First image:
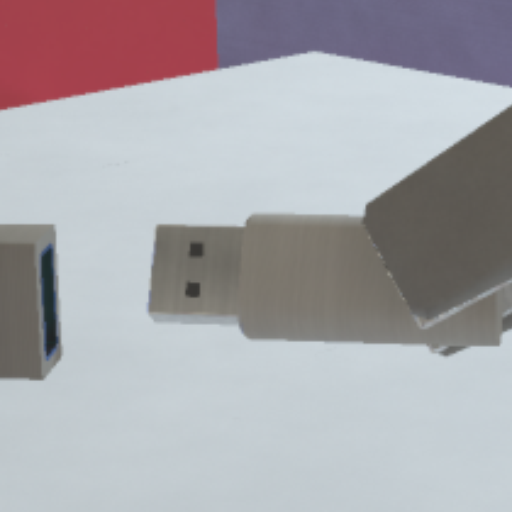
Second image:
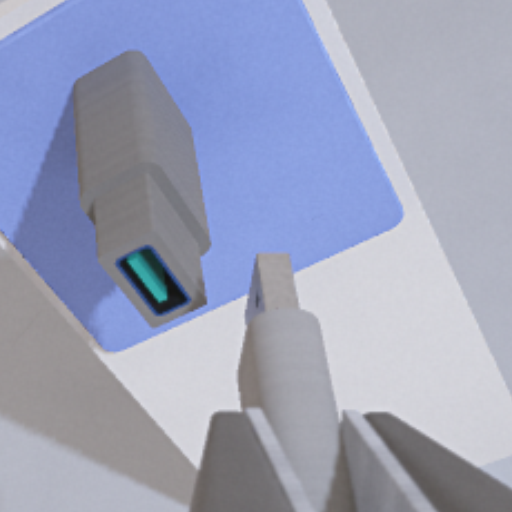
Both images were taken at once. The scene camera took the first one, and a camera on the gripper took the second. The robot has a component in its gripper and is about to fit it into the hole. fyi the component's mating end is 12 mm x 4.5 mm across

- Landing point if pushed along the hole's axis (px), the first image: (80,272)
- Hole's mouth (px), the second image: (153,281)
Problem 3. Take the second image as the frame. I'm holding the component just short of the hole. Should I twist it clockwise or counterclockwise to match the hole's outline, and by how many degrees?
Counterclockwise, 32.7 degrees.
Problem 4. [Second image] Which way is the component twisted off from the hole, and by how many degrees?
Clockwise, 32.7°
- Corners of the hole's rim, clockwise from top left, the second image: (116,261), (148,246), (189,300), (158,315)
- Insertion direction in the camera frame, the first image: [-0.99, -0.02, 0.14]
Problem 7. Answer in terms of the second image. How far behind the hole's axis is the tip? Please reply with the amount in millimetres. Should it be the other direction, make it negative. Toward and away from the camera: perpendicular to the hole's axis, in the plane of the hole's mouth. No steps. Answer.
-4.6
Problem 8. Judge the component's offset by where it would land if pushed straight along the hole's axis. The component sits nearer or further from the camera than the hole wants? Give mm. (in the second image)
Nearer, 4.6 mm.
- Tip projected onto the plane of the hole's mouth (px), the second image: (256,238)
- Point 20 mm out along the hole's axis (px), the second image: (165,381)
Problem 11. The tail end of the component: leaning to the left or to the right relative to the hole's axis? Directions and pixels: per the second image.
Left
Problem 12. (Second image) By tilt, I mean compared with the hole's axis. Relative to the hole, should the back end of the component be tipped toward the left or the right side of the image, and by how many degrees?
Toward the right side, 1.5 degrees
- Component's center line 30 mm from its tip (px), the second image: (294,457)
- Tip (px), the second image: (266,285)
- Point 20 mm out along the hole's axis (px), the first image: (210,305)
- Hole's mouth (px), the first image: (48,301)
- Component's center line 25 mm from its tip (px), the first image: (347,278)
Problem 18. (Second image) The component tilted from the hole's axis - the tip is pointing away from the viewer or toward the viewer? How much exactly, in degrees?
Toward, 0.6 degrees
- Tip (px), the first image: (154,273)
